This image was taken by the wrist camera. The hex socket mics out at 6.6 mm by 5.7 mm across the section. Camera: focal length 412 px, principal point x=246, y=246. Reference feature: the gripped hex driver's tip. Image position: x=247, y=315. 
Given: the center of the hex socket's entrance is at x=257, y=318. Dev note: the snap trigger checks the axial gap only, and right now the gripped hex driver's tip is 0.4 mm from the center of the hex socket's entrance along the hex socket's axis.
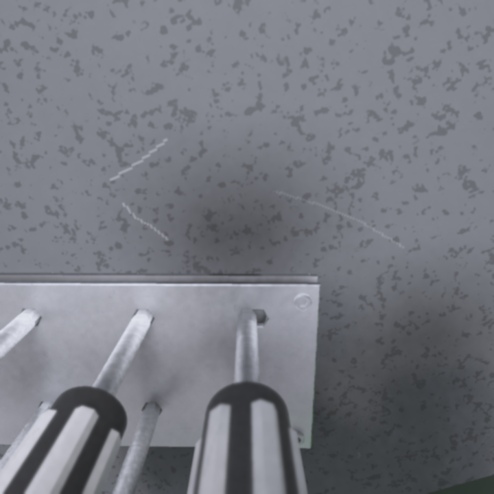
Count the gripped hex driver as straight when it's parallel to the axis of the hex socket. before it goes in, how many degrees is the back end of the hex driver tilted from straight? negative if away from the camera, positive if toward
+5.5°
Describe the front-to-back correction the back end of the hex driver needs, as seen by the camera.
Leaning away from the camera
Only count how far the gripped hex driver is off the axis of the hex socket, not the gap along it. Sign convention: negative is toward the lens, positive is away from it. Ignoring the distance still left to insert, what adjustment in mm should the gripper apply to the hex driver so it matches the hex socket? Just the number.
1.3
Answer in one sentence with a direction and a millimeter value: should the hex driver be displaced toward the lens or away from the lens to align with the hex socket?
It should be displaced 1.3 mm away from the lens.
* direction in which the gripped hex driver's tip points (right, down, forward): [0.00, -0.23, 0.97]
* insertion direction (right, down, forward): [0.02, -0.32, 0.95]
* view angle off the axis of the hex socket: 28.4 deg
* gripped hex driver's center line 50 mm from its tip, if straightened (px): x=242, y=430
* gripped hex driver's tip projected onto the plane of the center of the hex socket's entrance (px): x=247, y=314
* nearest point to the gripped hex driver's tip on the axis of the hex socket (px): x=257, y=319
